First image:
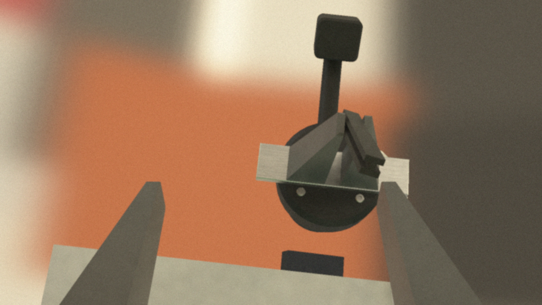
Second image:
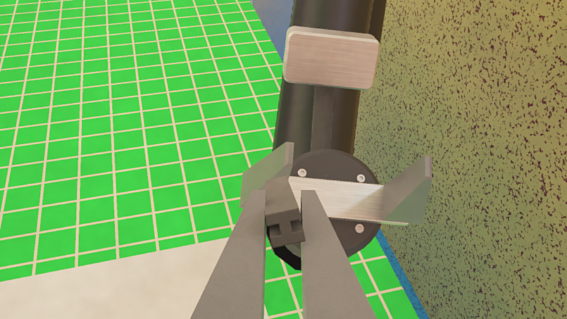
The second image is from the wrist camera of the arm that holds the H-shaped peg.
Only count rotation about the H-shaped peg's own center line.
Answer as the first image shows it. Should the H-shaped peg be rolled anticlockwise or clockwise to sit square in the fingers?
anticlockwise

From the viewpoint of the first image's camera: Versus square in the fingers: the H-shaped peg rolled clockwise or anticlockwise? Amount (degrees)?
12° clockwise

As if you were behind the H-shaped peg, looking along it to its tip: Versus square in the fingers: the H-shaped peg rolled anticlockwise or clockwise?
anticlockwise

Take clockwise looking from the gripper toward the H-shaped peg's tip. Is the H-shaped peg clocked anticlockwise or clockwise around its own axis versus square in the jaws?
anticlockwise
